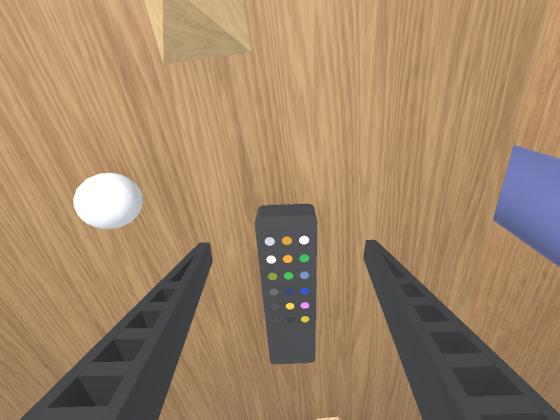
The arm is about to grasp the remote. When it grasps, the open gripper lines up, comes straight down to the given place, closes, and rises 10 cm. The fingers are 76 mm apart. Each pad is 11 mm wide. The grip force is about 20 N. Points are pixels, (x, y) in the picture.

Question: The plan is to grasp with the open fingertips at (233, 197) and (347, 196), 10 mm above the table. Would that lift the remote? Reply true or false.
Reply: false
